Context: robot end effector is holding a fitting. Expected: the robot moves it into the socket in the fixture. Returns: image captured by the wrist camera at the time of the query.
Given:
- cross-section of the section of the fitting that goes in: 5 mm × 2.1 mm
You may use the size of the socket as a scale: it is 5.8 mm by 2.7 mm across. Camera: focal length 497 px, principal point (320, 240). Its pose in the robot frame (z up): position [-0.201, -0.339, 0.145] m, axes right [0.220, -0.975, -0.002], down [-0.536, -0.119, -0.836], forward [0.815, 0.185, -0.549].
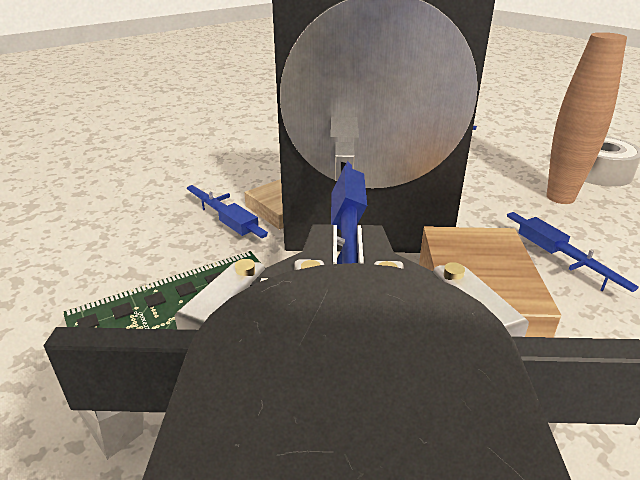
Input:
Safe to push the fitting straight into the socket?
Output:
Not yet. Turn the fitting 23° counterclockwise, as seen from its tail end. Shift the fitting 0.9 mm left and 5.5 mm to the far side. Then push it straight in.
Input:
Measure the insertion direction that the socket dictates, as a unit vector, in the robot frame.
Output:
[0.98, 0.19, 0.00]
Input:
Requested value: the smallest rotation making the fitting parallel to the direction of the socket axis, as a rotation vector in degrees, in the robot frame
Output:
[0, 0, 0]
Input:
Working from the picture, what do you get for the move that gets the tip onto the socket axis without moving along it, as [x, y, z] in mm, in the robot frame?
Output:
[-0.1, 0.7, -5.5]
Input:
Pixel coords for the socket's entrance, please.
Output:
(344, 168)
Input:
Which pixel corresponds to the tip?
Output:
(347, 167)
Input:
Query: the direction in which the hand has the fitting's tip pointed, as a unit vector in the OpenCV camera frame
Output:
[0.03, -0.55, 0.83]
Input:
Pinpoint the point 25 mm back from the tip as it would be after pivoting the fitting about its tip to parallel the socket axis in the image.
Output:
(348, 201)
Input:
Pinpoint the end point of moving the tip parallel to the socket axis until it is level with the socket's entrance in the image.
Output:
(346, 155)
